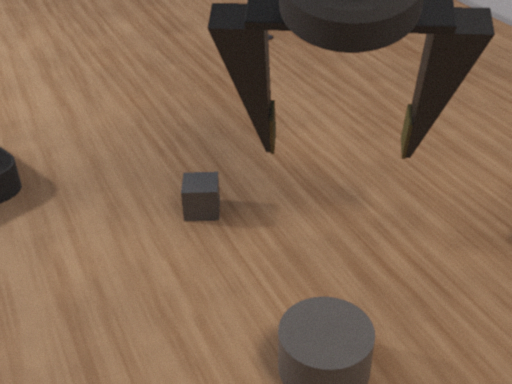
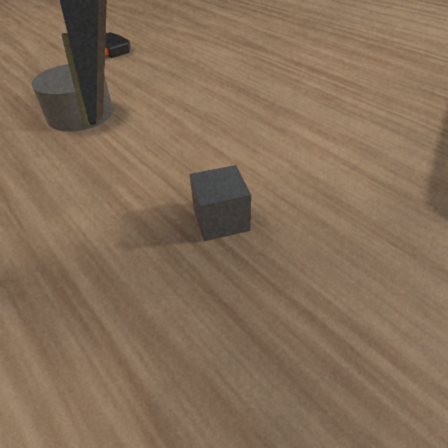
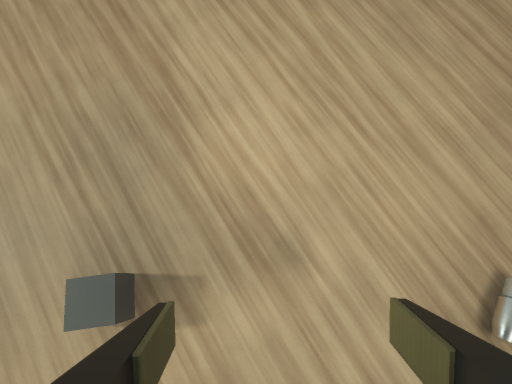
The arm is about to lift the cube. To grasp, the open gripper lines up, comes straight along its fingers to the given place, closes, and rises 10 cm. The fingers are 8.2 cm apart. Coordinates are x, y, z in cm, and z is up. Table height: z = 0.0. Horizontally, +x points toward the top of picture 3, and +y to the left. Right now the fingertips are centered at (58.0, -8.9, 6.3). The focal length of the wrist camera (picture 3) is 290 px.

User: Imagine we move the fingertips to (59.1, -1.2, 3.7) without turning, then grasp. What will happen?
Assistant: The fingers miss it, and close on air.

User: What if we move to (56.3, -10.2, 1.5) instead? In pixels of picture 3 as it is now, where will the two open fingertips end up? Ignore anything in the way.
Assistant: (220, 345) and (376, 342)

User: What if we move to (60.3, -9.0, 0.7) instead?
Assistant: (203, 266) and (342, 264)
